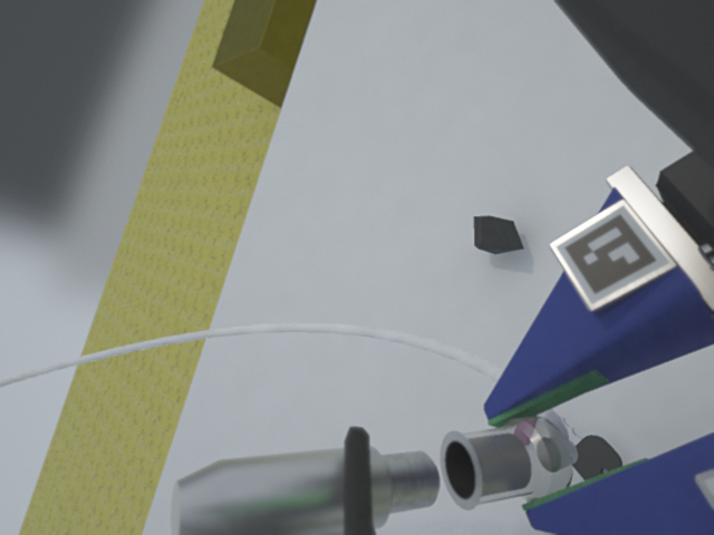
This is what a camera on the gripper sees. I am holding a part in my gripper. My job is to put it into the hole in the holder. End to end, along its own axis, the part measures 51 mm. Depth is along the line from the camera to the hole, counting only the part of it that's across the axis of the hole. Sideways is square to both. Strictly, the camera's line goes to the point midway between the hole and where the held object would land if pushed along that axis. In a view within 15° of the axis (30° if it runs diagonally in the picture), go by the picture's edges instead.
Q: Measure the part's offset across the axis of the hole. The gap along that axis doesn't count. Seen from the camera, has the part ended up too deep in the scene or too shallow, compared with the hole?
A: Too deep
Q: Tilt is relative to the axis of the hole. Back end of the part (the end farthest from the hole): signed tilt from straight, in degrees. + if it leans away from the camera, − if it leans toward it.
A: -6.8°
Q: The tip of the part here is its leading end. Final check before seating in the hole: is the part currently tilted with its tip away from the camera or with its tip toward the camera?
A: It is tilted with its tip 6.8° away from the camera.
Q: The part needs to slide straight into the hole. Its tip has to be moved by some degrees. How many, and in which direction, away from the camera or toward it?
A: 6.8 degrees, toward the camera.
